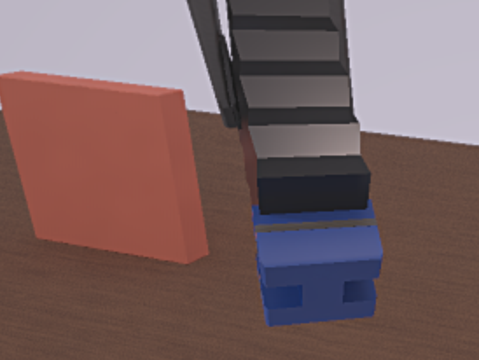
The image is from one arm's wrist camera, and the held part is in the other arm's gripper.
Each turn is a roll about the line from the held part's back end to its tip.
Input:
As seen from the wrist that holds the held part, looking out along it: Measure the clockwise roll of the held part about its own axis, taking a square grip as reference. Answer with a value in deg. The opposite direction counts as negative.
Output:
-7

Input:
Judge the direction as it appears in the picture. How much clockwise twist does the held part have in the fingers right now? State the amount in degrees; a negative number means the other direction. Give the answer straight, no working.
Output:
+7

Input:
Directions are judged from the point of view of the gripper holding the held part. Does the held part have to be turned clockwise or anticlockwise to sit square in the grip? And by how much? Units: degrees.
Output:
Clockwise, 7°
